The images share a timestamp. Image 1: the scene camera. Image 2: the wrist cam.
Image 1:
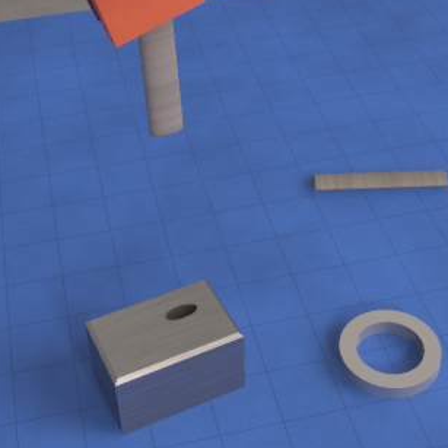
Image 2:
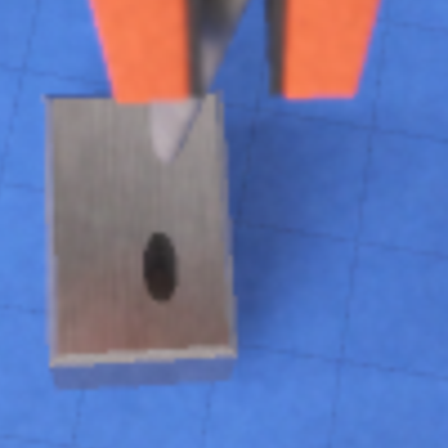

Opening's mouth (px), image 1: [181, 312]
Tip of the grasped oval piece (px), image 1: [166, 132]
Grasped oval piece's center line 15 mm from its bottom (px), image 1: [161, 79]
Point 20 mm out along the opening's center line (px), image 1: [177, 262]
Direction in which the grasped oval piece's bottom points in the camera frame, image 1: [0.06, 0.85, 0.53]
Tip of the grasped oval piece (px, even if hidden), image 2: [166, 123]
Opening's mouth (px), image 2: [160, 267]
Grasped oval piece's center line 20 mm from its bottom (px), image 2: [194, 56]
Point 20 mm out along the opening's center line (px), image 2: [161, 232]
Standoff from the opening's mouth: 65 mm
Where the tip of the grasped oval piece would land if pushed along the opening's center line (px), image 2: [160, 267]
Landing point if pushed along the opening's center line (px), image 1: [181, 311]
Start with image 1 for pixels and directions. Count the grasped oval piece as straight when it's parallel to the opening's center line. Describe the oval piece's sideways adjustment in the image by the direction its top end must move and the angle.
Right, 2°
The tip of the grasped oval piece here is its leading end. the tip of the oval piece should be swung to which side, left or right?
left
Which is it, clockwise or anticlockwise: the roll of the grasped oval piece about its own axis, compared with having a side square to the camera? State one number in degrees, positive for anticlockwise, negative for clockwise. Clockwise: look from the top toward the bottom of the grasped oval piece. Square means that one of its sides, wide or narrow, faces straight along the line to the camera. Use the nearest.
17
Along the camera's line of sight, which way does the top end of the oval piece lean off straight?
Away from the camera
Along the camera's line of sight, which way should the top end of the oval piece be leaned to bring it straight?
Toward the camera
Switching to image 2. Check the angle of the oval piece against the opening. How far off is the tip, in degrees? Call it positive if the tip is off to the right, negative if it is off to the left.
-6°
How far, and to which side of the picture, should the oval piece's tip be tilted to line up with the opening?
6° to the right
